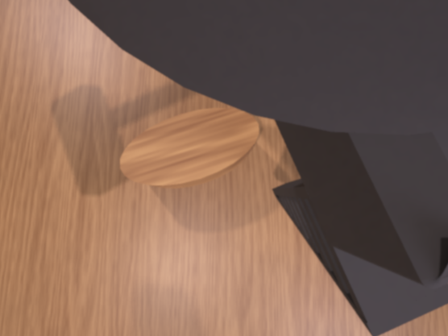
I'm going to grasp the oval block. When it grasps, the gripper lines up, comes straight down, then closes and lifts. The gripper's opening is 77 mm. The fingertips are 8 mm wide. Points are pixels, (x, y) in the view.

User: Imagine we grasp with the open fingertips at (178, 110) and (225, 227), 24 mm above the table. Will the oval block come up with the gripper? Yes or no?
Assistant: Yes
